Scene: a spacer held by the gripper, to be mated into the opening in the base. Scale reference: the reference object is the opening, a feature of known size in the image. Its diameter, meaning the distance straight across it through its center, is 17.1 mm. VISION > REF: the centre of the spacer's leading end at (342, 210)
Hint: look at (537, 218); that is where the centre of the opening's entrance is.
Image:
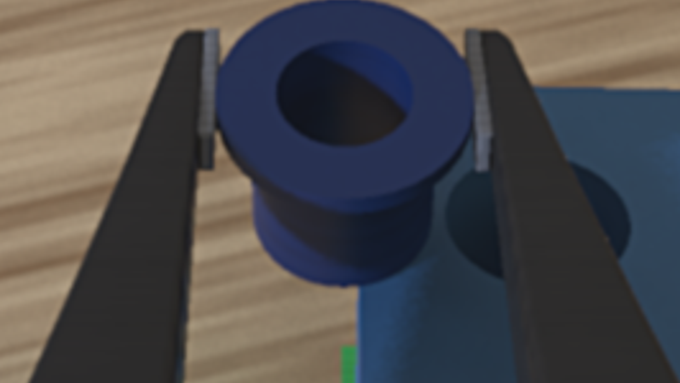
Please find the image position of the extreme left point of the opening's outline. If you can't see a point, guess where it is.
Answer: (444, 211)
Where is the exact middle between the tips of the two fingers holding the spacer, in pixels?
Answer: (342, 44)
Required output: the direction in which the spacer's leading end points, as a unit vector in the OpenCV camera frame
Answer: [0.00, 0.77, 0.64]
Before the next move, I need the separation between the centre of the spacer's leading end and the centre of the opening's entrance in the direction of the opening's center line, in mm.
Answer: 1
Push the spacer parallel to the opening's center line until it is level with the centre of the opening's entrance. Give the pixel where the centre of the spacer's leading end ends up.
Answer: (342, 222)
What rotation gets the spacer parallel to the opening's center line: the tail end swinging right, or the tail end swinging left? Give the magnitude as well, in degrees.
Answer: 1° left
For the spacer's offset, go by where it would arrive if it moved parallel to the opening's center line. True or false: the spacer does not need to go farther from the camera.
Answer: False
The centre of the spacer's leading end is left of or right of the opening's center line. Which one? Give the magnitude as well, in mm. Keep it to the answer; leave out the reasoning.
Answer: 18 mm left
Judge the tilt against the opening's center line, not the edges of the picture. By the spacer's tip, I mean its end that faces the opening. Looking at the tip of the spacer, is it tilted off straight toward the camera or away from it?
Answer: Away
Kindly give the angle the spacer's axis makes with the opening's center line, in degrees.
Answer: 9
